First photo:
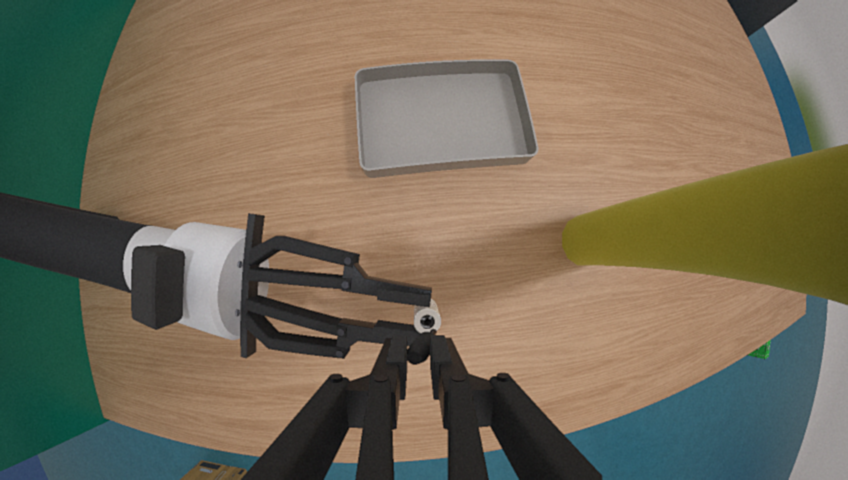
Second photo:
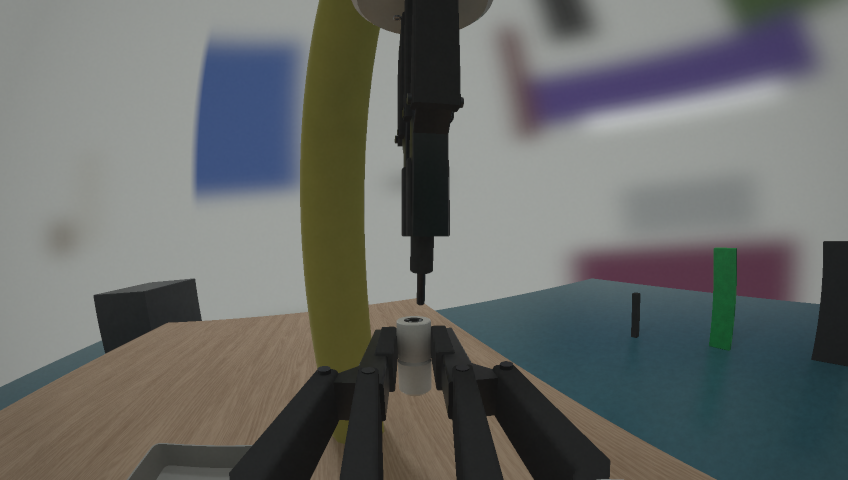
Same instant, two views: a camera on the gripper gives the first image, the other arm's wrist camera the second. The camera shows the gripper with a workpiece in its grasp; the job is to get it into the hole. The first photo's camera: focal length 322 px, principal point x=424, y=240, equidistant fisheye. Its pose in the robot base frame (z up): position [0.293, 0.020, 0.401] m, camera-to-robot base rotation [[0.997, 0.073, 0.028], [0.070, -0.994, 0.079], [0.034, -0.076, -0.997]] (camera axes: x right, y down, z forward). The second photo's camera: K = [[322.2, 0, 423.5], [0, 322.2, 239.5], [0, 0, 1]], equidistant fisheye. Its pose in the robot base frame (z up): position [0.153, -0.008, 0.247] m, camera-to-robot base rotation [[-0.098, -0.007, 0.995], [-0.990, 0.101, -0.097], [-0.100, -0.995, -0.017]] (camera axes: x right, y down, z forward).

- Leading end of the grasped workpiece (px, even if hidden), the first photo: x=433, y=331
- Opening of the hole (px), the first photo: x=427, y=321
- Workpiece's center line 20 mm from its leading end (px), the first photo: x=426, y=341
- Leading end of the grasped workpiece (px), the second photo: x=420, y=304
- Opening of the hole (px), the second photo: x=413, y=320
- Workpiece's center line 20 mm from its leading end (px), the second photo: x=421, y=266
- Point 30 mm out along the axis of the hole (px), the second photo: x=412, y=258
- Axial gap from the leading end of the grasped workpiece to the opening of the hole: 6.9 mm
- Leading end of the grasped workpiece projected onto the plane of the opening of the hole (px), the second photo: x=420, y=317
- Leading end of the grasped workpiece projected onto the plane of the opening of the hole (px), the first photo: x=433, y=328
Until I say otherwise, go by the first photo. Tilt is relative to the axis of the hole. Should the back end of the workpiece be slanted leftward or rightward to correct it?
It should be slanted rightward.
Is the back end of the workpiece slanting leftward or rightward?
It slants leftward.
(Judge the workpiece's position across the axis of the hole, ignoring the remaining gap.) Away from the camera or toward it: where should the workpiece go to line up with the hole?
Toward it
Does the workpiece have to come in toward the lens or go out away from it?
in
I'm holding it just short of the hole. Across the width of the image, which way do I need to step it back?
To the left.
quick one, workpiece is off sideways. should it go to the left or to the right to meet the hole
to the left
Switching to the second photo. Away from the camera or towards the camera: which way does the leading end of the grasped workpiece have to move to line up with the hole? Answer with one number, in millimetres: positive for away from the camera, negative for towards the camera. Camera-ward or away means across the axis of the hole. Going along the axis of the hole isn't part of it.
-4.1
